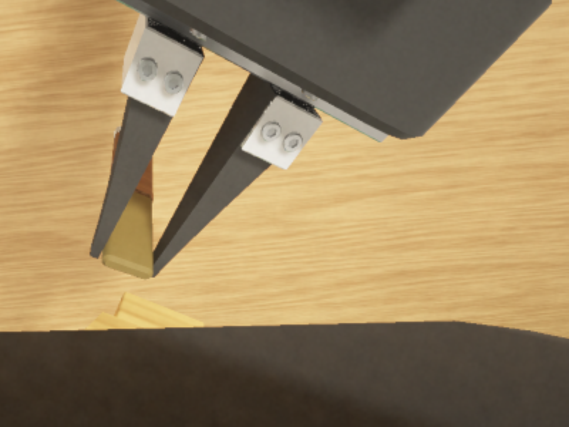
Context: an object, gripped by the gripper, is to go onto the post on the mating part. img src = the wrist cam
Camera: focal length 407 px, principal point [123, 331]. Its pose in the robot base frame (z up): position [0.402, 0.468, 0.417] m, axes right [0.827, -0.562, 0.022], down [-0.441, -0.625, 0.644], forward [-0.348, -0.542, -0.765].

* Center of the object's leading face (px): [157, 320]
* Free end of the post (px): [127, 270]
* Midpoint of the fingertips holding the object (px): [138, 355]
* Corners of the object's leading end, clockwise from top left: [124, 290], [205, 322], [187, 348], [112, 318]
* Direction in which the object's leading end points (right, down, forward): [0.21, -0.70, 0.69]
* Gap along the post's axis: 25.5 mm
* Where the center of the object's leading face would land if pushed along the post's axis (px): [156, 275]
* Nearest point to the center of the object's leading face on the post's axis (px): [125, 315]

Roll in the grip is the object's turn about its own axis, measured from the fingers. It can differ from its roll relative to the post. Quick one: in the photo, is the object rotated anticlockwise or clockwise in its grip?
It's rotated clockwise in its grip.

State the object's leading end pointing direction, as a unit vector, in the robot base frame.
[0.24, -0.06, -0.97]

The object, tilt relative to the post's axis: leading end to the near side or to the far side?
Far side

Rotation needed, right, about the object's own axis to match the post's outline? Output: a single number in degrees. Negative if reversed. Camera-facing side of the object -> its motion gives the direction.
5

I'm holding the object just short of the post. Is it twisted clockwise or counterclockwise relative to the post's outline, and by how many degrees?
Counterclockwise, 5 degrees.

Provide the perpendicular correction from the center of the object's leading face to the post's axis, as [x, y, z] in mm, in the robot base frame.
[-8.8, 8.9, -0.3]

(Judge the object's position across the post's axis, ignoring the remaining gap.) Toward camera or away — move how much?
2.7 mm toward the camera.

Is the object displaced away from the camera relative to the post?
Yes

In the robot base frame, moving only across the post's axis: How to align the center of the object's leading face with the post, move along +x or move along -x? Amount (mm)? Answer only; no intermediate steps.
8.8 mm -x

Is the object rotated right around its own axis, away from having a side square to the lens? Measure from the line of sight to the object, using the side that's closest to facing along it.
Yes
